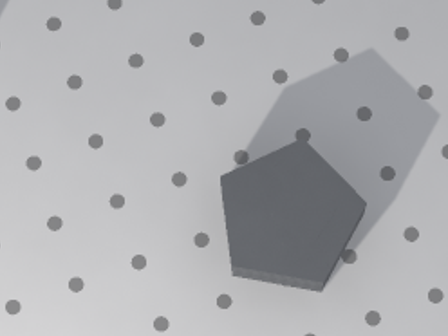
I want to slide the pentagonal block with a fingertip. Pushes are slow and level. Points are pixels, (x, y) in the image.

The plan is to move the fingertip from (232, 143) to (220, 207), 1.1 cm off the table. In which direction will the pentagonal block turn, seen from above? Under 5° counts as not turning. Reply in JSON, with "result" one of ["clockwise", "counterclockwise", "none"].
{"result": "counterclockwise"}
